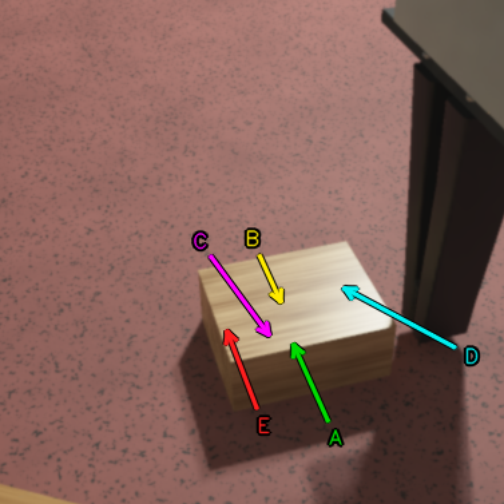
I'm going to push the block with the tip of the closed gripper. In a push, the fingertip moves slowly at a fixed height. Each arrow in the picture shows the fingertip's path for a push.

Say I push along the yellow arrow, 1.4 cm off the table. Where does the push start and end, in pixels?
From (259, 255) to (280, 301)

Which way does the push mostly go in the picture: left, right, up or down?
down

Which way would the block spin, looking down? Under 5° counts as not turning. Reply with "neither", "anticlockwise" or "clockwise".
neither
